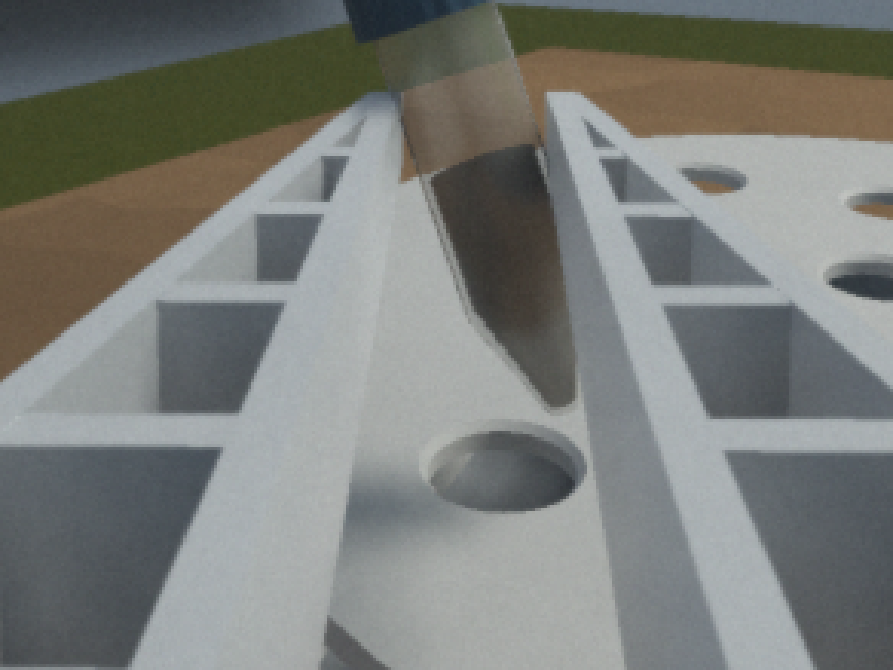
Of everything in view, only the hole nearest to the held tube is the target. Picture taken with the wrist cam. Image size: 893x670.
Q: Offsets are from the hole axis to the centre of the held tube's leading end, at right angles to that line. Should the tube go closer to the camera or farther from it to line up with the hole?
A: Farther

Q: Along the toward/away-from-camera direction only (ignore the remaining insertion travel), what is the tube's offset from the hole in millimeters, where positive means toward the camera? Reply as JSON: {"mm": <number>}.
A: {"mm": 9}

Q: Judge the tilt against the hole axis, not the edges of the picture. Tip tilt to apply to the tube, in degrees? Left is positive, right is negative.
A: +19°

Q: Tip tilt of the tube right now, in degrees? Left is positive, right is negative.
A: -19°

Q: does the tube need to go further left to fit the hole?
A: yes

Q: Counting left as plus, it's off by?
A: -7 mm

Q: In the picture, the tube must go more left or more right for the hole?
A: More left

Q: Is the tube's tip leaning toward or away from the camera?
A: It's leaning toward the camera.

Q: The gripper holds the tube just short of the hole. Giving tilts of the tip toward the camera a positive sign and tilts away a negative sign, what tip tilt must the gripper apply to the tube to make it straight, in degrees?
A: -9°

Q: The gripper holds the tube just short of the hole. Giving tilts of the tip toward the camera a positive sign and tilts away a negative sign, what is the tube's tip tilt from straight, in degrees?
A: +9°
